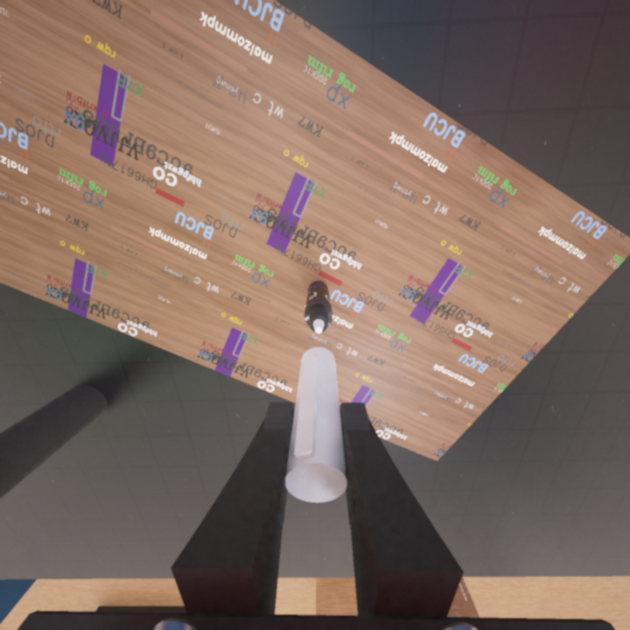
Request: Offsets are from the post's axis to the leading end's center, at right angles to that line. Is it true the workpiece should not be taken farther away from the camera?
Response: Yes
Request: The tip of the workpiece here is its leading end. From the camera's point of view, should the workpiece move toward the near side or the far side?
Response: Toward the near side.
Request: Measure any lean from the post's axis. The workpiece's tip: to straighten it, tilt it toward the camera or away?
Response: Away, by 3.4°.
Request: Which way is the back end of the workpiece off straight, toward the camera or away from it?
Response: Away from the camera, by 3.4°.
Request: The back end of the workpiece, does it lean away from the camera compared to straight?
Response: Yes
